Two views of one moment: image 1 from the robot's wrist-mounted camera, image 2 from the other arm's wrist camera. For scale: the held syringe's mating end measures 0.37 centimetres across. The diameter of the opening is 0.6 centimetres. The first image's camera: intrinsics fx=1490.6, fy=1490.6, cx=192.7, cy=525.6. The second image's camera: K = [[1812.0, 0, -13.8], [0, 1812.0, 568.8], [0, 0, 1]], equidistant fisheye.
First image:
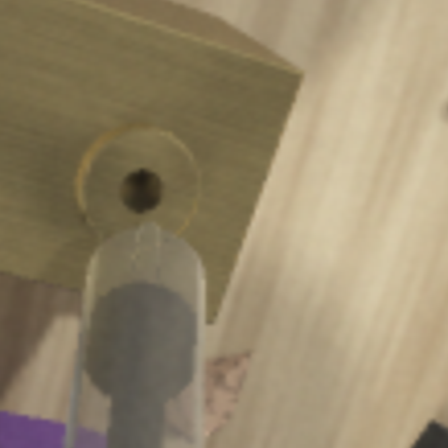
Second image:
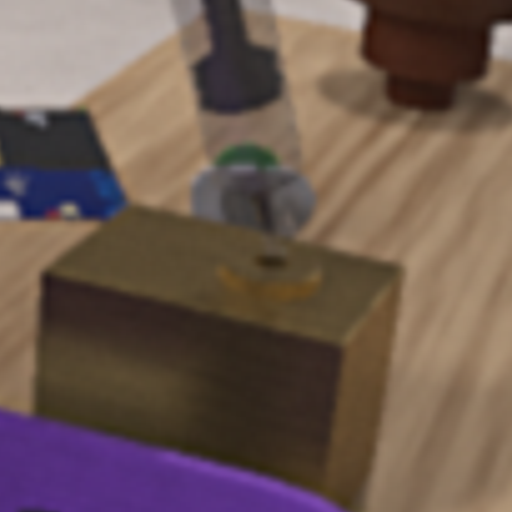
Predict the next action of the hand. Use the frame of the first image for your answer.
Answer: Tilt the held syringe's tail end 17° to the right and 6° toward the top of the picture, pivoting on its tip. Move the held syringe 4.4 mm toward the top of the picture. Then push it straight in.
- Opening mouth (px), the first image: [141, 191]
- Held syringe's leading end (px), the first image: [149, 231]
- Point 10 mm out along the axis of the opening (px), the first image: [161, 213]
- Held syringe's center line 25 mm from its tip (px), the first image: [143, 320]
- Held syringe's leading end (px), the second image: [274, 252]
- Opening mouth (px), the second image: [271, 262]
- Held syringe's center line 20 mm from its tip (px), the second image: [251, 142]
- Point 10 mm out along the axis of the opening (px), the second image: [278, 205]
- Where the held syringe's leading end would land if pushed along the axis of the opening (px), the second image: [272, 272]
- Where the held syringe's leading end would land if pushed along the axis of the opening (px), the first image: [142, 223]
